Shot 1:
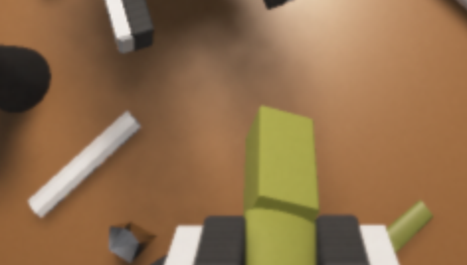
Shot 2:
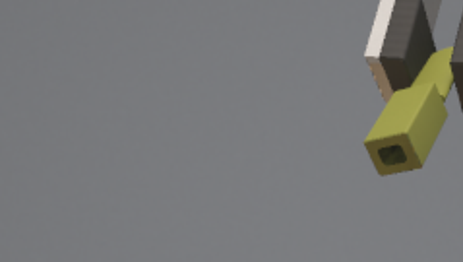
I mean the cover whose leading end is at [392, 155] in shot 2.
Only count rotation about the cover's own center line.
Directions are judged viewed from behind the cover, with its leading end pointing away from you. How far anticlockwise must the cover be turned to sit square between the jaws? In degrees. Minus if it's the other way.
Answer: 20.0
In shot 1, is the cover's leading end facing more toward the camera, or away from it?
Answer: Away
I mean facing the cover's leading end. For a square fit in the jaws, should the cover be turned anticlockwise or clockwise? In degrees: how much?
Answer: 20.0° clockwise
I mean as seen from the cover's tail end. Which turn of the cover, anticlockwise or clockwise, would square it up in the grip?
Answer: Anticlockwise
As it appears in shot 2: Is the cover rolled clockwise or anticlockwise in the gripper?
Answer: Anticlockwise
